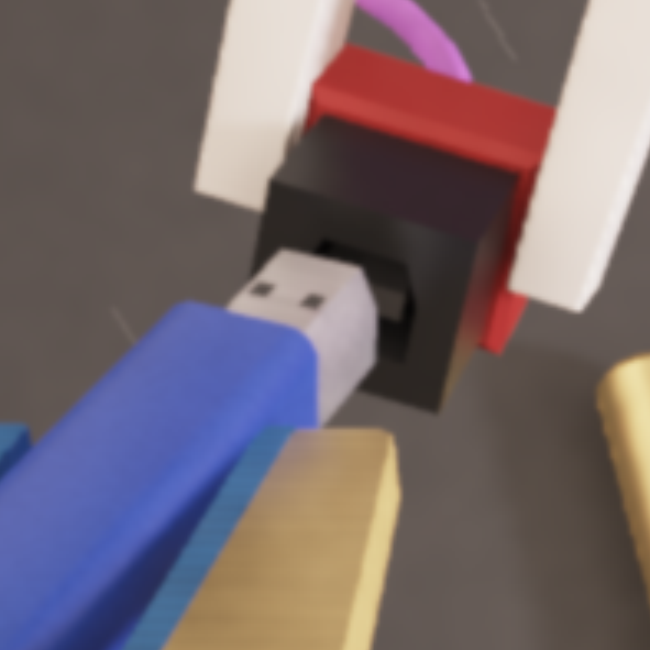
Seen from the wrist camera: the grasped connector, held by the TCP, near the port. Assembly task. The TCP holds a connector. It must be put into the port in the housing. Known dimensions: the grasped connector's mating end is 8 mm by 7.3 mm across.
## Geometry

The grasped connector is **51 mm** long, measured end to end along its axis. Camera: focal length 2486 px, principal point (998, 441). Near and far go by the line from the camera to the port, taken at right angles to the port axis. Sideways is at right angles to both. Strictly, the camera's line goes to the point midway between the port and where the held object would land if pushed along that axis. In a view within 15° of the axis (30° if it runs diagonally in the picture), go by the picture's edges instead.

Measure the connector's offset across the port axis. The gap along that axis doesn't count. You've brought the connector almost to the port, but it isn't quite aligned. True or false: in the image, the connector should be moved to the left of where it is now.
False

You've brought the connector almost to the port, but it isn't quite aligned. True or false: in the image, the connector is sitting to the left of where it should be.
True

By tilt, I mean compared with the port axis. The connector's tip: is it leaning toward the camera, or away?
toward

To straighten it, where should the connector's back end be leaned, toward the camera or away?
It should be leaned toward the camera.

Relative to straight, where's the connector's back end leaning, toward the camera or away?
It's leaning away from the camera.

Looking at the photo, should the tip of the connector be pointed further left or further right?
It should be pointed further left.

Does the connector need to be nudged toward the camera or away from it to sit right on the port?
Away from it

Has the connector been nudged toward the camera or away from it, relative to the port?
Toward it

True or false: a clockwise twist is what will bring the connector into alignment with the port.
True

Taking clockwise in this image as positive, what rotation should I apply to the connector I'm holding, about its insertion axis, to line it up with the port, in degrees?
+8°

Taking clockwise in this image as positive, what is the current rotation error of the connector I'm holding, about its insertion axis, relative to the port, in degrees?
-8°
